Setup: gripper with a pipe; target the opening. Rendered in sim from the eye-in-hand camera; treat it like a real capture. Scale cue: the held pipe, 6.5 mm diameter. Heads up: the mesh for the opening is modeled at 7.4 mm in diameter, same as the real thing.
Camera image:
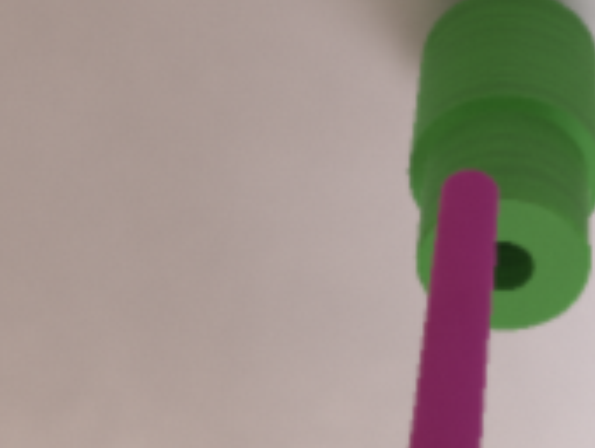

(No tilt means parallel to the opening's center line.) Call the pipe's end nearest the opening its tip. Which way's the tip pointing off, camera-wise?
Away from the camera.
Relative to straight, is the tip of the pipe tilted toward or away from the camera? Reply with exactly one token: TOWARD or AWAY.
AWAY
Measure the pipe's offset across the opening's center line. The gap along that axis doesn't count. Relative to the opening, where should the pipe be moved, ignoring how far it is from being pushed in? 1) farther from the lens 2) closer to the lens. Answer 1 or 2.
1
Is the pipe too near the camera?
Yes
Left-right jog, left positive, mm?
-4.1 mm
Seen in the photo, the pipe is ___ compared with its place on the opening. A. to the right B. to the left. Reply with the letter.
B
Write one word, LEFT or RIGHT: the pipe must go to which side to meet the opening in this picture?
RIGHT
